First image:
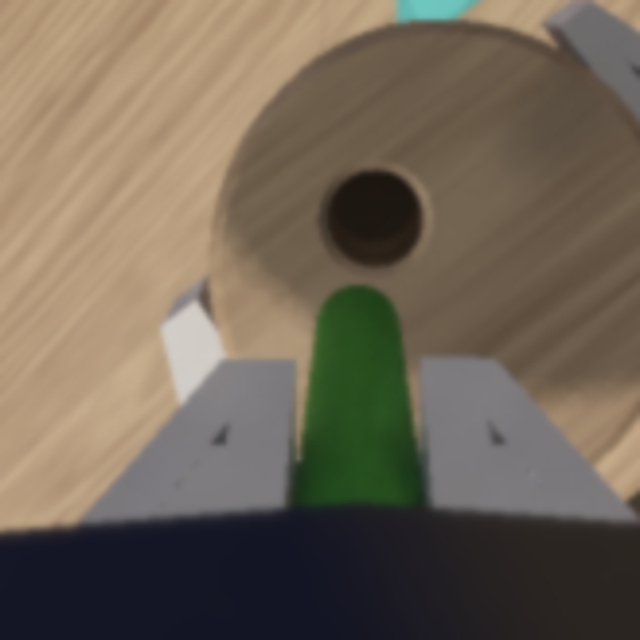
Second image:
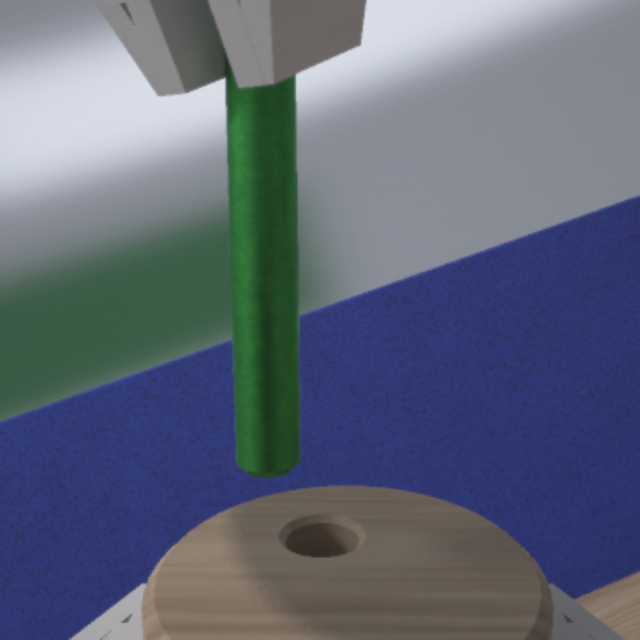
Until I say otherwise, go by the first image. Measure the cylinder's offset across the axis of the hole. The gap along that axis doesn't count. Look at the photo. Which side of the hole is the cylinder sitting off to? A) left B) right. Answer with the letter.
A
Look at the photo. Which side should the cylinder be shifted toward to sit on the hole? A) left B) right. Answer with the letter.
B
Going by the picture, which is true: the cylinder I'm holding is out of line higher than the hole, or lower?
lower
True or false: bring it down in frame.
False
